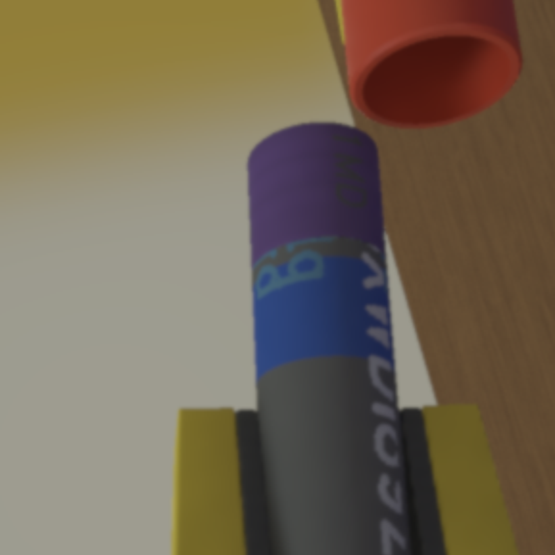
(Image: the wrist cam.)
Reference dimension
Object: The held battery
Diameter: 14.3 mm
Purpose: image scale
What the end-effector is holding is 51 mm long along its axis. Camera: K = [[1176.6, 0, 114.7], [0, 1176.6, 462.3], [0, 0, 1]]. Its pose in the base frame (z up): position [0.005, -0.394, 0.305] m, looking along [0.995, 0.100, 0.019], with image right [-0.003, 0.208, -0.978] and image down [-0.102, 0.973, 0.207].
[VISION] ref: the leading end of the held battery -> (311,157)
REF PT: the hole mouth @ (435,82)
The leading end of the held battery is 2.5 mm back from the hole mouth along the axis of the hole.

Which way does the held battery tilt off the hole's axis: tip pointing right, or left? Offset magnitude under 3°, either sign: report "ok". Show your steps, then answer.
Tip at (311,157)
30 mm back along its center line: (327,411)
If it were straight, that would be at (333,411)
The difference has a component of 6.5 px left
At about 9.92 px/mm, that's 6.5 / 9.92 = 0.7 mm
Its tail end leans asin(0.7 / 30) = 1° that way, so its tip points right
Answer: ok

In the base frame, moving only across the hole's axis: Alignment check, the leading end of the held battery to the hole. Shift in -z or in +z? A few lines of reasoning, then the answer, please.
Move right ≈ 13.5 mm, along [-0.23, 0.08, -0.97]
Move away from the camera ≈ -6.2 mm, along [0.88, 0.43, -0.18]
z: 13.5 × -0.97 + -6.2 × -0.18 = -12.0 mm
Answer: -z

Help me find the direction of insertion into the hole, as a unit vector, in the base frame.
[0.41, -0.90, -0.17]

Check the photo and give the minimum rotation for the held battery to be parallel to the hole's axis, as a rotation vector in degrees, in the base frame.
[-1, 0, 0]

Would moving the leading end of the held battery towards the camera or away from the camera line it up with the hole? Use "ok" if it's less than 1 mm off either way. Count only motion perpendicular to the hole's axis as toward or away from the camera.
towards

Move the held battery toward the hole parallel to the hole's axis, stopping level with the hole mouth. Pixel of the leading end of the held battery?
(310,137)
